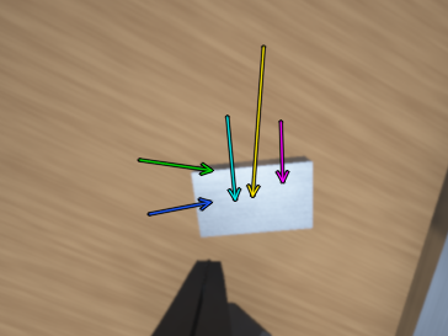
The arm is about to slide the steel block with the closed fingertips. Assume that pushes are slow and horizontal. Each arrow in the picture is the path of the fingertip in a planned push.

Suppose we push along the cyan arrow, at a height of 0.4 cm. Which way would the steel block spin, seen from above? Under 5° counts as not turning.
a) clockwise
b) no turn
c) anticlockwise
c
